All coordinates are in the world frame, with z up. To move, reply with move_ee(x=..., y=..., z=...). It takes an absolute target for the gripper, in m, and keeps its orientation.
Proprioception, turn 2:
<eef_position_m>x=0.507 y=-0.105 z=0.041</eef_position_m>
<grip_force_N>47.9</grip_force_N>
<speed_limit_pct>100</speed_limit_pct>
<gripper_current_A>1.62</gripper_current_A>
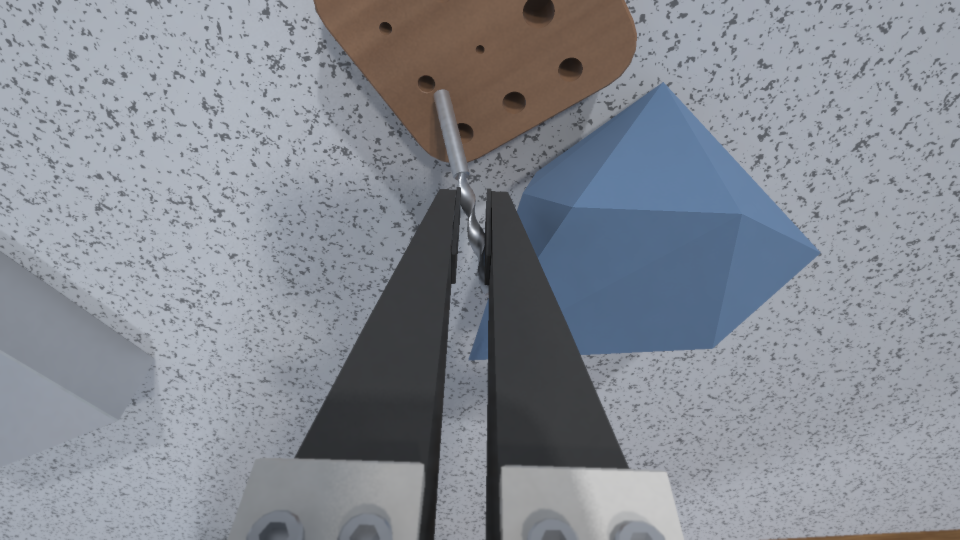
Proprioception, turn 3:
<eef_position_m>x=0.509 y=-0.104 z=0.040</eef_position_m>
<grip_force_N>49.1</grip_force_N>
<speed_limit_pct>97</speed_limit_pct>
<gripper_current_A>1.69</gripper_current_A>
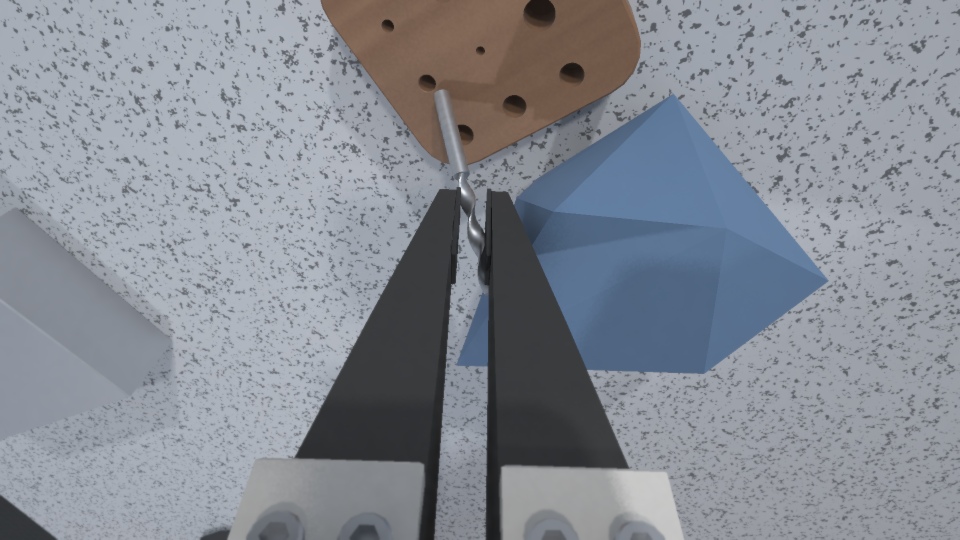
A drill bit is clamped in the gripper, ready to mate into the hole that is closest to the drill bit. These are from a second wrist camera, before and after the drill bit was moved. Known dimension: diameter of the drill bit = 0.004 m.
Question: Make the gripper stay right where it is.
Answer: move_ee(x=0.509, y=-0.104, z=0.040)
